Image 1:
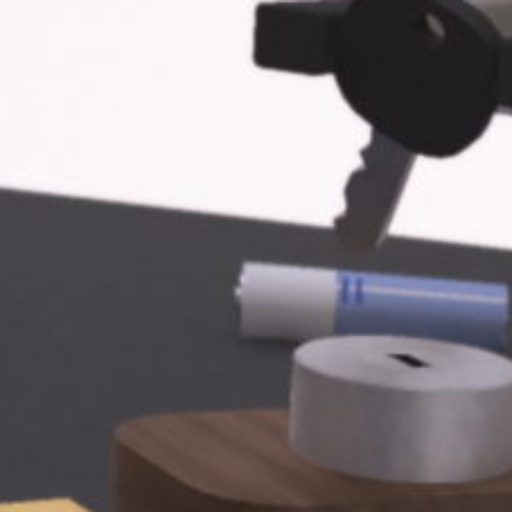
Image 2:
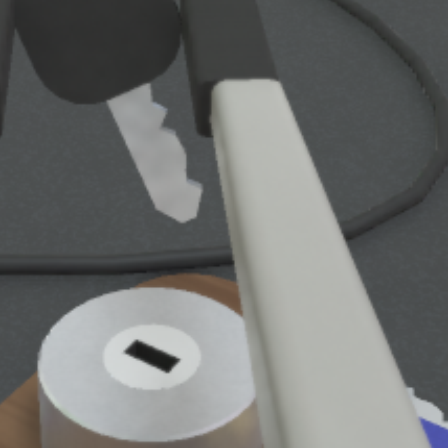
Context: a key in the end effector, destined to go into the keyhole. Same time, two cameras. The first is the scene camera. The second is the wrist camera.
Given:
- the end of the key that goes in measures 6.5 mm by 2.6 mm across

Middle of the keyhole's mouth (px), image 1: (409, 360)
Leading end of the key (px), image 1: (351, 246)
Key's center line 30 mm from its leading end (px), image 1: (424, 55)
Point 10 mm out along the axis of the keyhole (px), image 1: (415, 285)
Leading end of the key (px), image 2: (189, 217)
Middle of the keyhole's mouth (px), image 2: (151, 356)
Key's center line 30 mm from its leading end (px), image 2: (92, 8)
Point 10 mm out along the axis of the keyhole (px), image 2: (151, 292)
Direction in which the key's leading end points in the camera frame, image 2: [0.41, 0.91, 0.05]
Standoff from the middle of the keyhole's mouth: 15 mm
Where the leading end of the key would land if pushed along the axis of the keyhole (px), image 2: (188, 312)
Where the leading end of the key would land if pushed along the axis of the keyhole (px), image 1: (343, 365)
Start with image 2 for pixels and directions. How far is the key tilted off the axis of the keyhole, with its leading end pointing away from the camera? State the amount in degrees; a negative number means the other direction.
-19.3
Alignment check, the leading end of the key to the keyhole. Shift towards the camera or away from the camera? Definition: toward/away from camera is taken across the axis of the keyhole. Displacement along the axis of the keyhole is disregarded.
Towards
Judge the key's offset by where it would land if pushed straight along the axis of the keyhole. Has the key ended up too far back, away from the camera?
Yes
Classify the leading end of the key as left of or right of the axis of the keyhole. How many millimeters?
Right, 5 mm
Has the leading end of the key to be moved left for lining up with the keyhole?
Yes
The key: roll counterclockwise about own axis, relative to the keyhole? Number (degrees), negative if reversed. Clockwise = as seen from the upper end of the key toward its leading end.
36.8
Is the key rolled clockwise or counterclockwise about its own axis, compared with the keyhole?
Counterclockwise
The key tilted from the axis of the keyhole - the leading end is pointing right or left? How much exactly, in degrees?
Right, 24.6°
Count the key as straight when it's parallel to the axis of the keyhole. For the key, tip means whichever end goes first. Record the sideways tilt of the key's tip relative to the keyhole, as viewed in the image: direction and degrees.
Right, 24.6°
